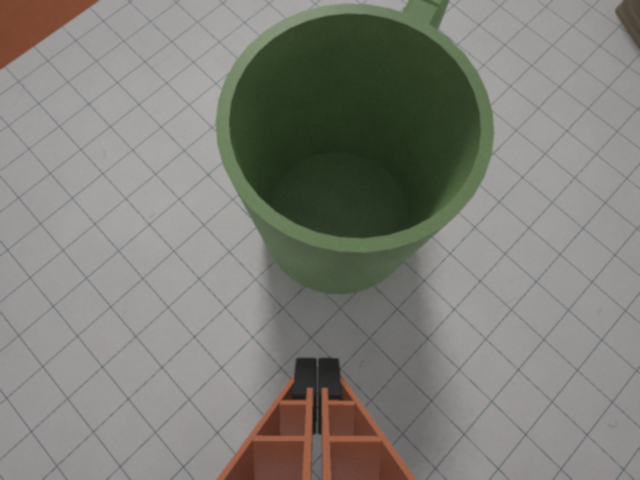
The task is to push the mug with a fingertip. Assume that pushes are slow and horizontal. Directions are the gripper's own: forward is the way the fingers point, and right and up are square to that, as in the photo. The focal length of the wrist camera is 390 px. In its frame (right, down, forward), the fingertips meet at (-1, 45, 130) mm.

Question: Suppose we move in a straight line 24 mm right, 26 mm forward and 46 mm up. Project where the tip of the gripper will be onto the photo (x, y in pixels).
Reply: (383, 224)

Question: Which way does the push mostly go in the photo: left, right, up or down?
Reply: up

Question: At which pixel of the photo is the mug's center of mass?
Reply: (349, 175)

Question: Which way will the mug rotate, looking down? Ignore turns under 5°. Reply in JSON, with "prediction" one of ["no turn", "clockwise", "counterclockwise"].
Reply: {"prediction": "counterclockwise"}

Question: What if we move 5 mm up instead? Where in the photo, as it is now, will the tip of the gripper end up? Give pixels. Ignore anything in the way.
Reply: (317, 364)

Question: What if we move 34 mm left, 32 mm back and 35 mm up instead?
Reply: (170, 326)

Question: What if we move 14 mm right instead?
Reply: (360, 376)

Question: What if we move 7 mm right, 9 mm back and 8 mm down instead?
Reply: (338, 417)

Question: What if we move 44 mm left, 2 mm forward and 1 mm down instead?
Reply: (188, 373)
